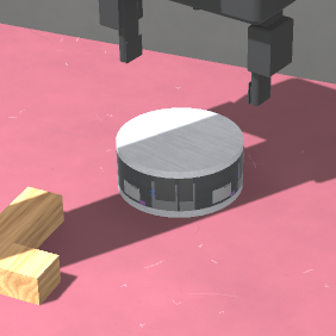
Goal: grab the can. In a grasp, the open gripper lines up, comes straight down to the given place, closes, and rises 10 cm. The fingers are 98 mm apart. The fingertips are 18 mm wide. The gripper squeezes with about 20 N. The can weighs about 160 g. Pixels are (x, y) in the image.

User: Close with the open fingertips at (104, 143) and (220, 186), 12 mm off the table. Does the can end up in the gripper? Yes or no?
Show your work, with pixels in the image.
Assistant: Way in: a finger hits the can at (228, 151).
Answer: No
